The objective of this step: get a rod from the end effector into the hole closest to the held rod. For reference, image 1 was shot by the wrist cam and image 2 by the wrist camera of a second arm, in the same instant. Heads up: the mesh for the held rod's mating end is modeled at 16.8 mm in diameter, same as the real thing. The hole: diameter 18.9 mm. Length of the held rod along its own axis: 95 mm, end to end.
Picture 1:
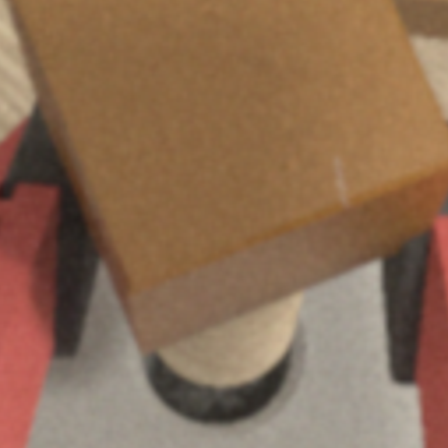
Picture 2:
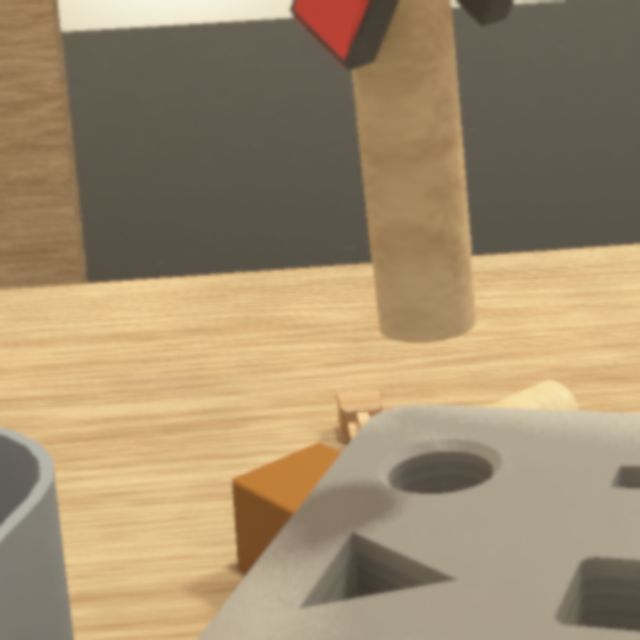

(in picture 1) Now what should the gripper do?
It's lined up and straight, so push it straight in.
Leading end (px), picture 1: (220, 310)
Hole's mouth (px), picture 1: (216, 347)
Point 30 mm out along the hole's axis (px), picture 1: (217, 306)
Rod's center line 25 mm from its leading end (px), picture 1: (221, 267)
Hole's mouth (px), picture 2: (439, 465)
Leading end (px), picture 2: (427, 324)
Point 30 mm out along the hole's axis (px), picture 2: (425, 308)
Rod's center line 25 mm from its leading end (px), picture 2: (414, 185)
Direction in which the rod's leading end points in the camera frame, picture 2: [0.11, 0.91, 0.41]
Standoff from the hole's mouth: 26.9 mm
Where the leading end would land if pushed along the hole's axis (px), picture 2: (440, 465)
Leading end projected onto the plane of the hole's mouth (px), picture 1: (219, 347)
